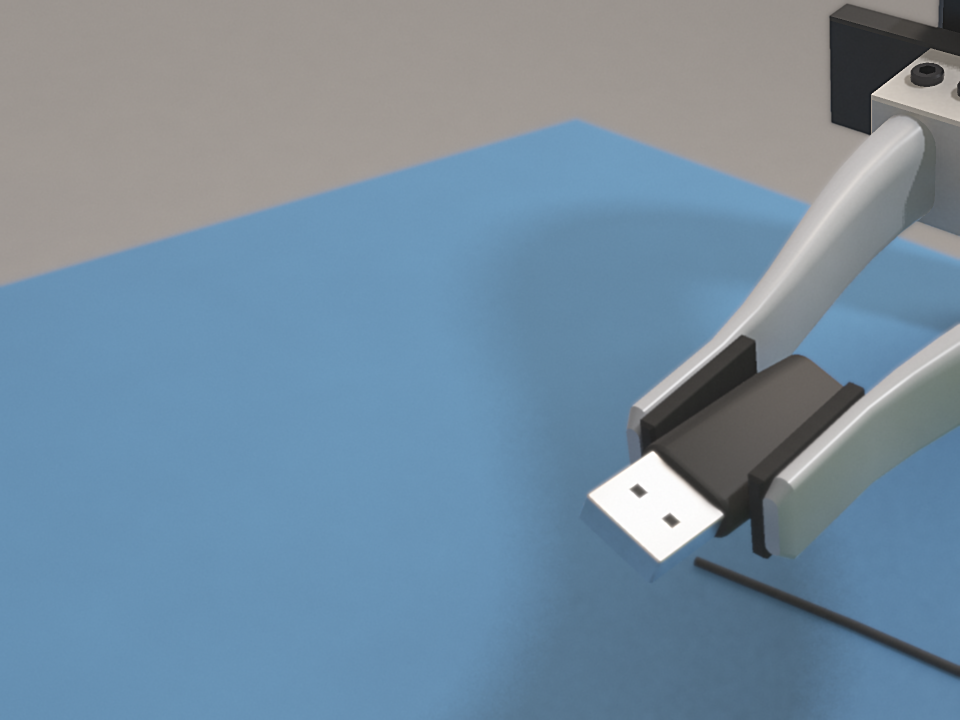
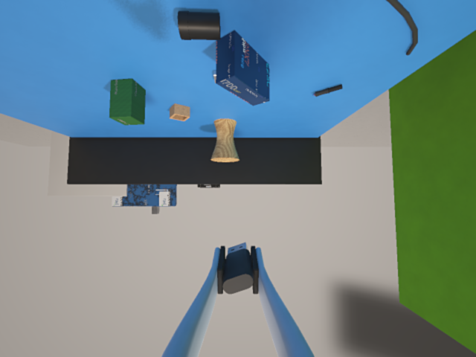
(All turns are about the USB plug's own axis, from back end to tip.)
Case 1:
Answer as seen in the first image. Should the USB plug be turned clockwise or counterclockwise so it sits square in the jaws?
Counterclockwise

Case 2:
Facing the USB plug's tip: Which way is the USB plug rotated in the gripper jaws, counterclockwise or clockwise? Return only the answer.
Clockwise
